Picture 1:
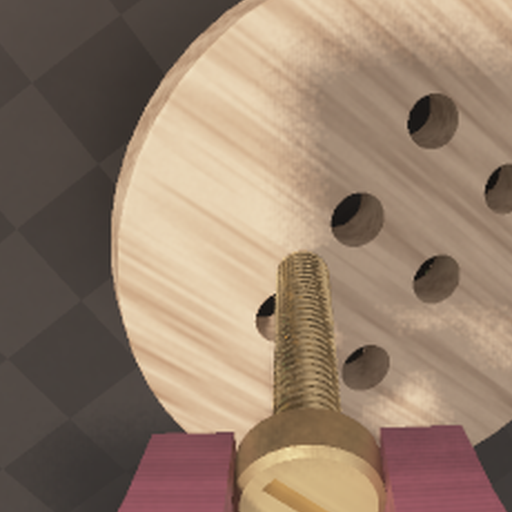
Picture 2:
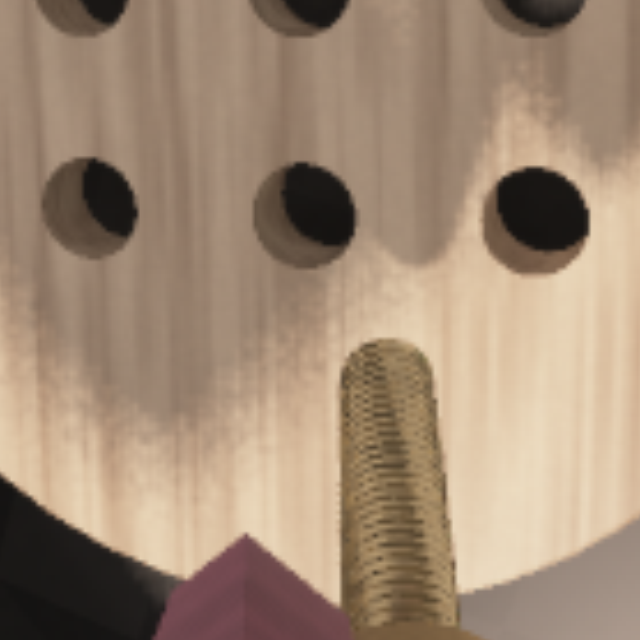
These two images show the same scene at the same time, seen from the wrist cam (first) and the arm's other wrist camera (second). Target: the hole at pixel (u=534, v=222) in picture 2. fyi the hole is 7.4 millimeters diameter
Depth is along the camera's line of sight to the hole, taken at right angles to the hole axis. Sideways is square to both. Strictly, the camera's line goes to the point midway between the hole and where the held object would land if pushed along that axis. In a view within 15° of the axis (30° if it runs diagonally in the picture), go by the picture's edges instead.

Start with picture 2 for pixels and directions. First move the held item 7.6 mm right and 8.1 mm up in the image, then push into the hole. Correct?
Not yet. Swing the held item's rear end 14.2° left and 11.6° up in the image, pivoting on its tip. Then make that move, and slide it straight in.
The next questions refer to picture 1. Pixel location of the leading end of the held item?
(302, 273)
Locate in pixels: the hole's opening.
(282, 317)
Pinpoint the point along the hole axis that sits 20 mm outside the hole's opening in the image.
(338, 398)
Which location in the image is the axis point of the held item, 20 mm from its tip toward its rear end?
(305, 375)
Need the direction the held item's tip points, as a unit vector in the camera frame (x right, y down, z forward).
[0.05, -0.51, 0.86]
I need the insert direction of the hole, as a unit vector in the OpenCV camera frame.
[-0.27, -0.44, 0.86]
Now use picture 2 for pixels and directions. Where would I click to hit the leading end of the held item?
(386, 377)
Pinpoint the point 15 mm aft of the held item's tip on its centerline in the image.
(394, 512)
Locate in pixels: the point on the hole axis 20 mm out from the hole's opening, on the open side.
(489, 296)
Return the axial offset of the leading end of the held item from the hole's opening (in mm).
10.6
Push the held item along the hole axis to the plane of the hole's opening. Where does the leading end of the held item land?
(419, 332)
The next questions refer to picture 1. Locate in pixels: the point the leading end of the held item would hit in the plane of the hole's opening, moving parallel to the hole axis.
(274, 239)
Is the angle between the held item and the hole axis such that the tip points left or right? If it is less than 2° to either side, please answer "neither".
Right
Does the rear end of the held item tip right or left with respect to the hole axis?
Left
